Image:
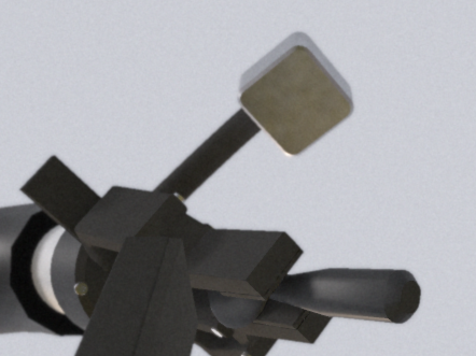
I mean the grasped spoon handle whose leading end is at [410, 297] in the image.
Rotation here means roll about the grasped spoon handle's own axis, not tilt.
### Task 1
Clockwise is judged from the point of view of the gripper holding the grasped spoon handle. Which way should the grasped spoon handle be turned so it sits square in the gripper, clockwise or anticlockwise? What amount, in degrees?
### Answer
Anticlockwise, 32°
